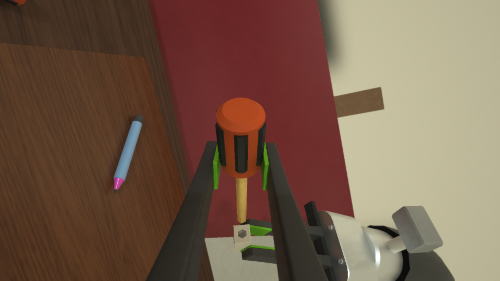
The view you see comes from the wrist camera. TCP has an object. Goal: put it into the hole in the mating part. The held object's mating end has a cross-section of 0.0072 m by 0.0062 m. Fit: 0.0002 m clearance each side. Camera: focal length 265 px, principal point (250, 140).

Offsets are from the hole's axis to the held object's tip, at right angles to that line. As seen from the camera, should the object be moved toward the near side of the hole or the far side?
near
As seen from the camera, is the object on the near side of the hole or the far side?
far
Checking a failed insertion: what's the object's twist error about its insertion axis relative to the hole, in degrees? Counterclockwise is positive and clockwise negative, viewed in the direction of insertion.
-12°
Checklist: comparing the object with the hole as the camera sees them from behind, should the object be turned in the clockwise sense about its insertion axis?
No
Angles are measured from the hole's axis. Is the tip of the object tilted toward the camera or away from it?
toward
